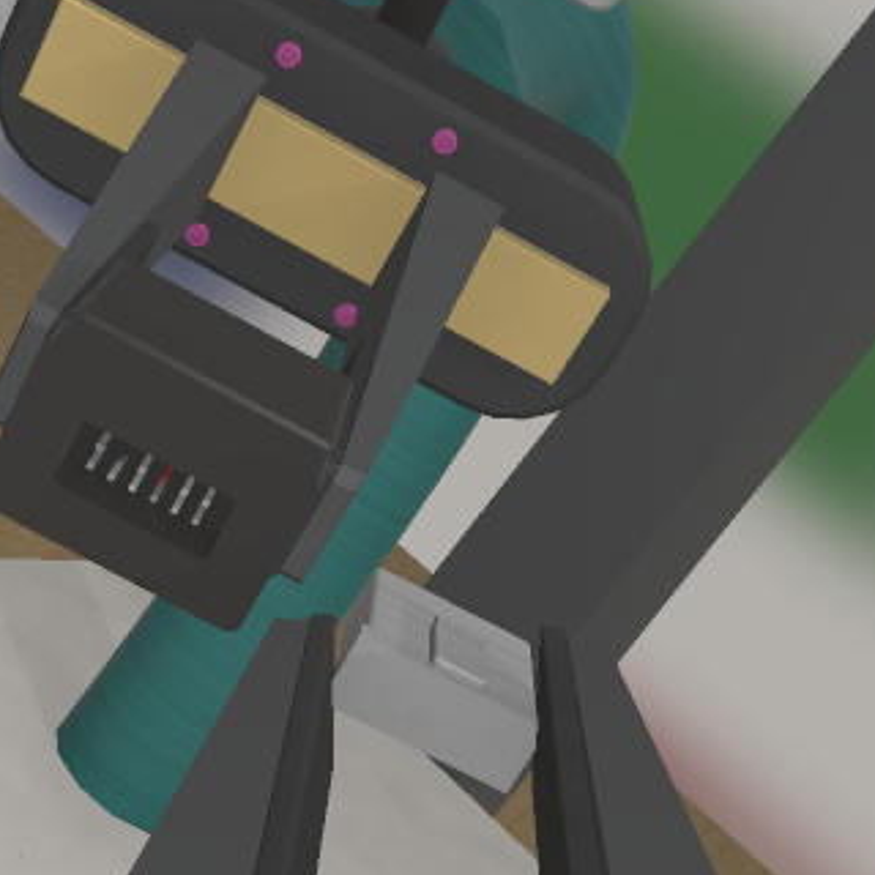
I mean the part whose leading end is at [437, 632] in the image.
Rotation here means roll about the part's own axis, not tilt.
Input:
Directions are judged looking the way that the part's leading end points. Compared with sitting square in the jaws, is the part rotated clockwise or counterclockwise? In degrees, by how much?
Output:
Clockwise, 26°
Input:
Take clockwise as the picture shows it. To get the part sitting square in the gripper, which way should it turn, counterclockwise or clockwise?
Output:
Counterclockwise
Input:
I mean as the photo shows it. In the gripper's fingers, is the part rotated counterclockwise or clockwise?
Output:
Clockwise
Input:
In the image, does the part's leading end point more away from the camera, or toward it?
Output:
Away
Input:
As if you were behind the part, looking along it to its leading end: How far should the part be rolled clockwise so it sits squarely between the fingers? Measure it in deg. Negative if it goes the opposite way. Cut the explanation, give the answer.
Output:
-26
